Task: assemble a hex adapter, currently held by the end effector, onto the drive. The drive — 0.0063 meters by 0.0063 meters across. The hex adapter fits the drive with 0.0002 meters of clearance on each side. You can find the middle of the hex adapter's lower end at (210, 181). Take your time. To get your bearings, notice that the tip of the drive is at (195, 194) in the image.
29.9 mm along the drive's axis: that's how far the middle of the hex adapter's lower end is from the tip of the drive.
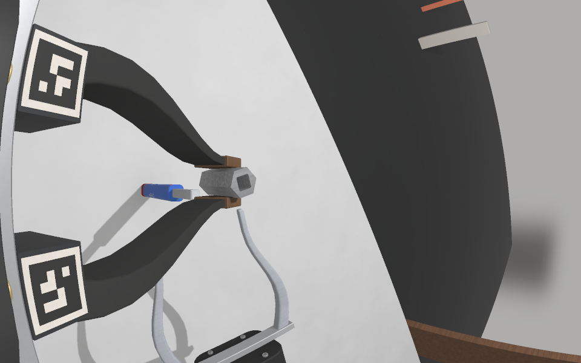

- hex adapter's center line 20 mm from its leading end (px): (228, 182)
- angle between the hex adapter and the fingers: 54°
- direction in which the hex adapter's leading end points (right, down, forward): [-0.67, -0.02, 0.74]
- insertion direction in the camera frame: [-0.64, 0.00, 0.77]
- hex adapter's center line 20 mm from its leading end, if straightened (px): (227, 181)
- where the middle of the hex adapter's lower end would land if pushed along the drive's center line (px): (190, 181)
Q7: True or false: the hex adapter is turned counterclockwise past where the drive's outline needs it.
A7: True
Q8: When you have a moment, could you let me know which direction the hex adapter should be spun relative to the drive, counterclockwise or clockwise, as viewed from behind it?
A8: Clockwise
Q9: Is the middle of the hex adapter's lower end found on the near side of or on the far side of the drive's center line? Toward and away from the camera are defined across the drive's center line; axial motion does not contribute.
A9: near side
